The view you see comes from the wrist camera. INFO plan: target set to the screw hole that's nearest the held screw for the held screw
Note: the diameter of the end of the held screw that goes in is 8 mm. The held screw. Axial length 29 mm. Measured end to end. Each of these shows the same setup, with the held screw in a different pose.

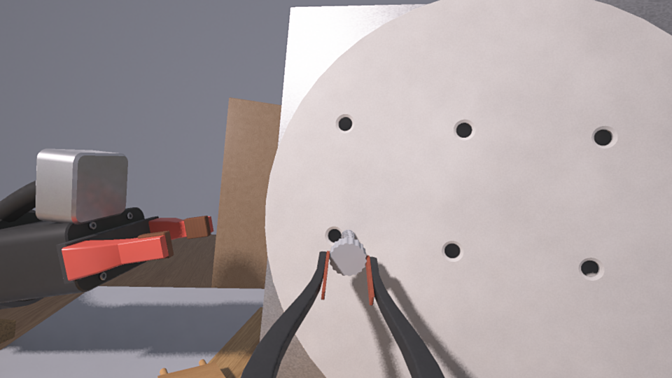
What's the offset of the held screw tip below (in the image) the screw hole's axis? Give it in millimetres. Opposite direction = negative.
-0.9

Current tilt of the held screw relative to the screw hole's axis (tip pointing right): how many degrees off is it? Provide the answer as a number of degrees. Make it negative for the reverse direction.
-10
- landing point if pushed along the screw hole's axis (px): (348, 234)
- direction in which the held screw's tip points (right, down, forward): [0.04, -0.31, 0.95]

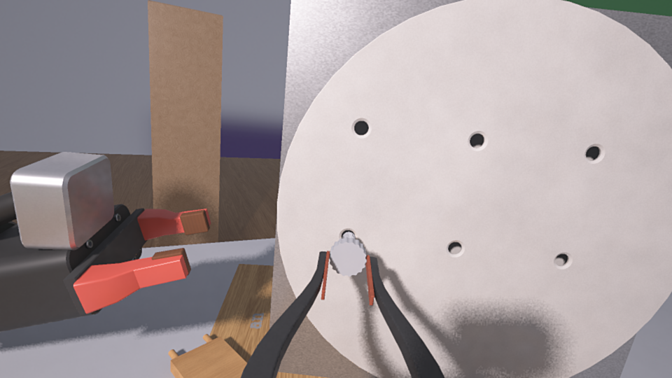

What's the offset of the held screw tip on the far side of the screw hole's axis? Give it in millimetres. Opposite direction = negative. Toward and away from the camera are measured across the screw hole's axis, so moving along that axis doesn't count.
-4.0

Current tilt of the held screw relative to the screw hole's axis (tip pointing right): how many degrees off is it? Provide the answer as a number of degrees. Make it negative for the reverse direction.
+2
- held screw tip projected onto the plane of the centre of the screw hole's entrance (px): (348, 230)
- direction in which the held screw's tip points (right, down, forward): [0.06, -0.24, 0.97]

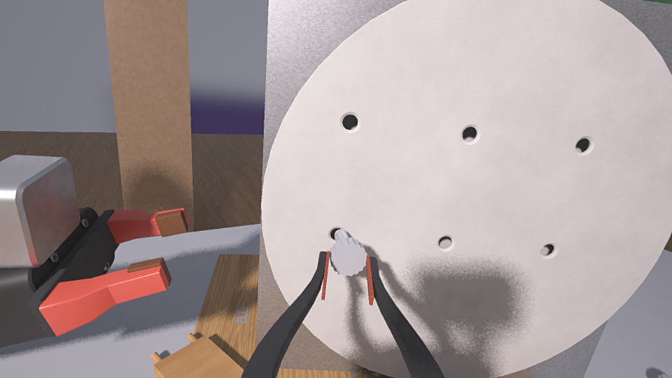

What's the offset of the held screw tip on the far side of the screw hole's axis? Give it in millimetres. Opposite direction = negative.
-2.4

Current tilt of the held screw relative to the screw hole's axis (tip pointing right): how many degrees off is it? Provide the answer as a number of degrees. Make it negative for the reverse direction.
-5
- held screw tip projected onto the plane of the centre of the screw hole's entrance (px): (340, 231)
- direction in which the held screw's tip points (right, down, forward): [-0.13, -0.32, 0.94]

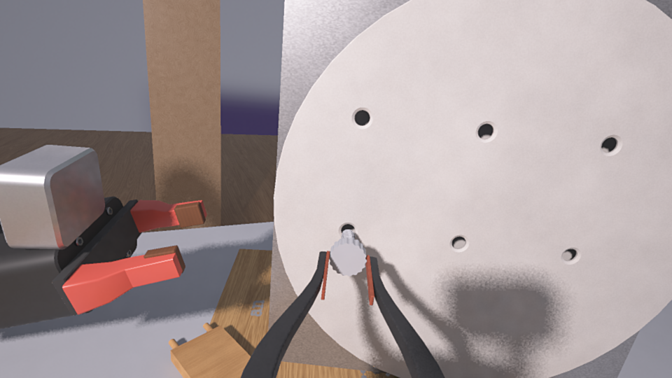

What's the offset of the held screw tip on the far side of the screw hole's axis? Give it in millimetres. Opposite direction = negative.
0.0

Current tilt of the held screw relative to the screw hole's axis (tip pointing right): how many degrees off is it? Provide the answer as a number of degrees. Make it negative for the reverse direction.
0
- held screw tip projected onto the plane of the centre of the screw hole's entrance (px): (348, 231)
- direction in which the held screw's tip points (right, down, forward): [0.04, -0.31, 0.95]

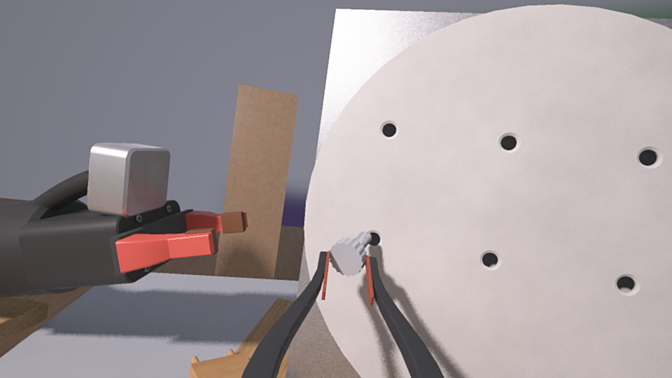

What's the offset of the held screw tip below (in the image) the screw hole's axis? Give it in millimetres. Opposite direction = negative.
-3.2

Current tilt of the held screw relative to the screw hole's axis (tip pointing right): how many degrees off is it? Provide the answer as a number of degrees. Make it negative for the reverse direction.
+14
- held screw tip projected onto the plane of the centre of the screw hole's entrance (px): (368, 234)
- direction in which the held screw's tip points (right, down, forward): [0.44, -0.28, 0.85]

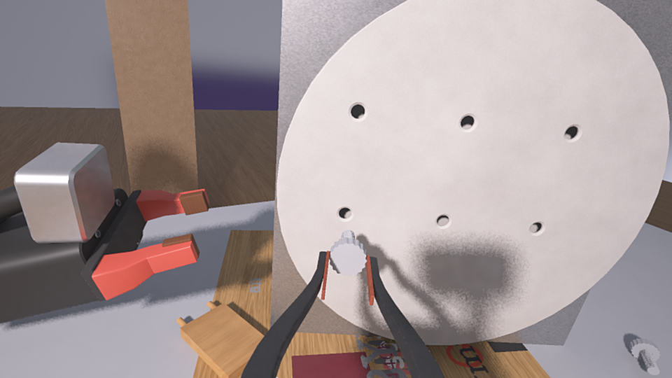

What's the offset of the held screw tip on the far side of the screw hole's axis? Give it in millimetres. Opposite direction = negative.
-0.3

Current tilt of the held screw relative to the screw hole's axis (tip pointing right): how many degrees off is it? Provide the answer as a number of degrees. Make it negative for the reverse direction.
+4
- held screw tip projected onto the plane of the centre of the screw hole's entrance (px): (344, 213)
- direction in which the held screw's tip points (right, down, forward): [0.04, -0.31, 0.95]
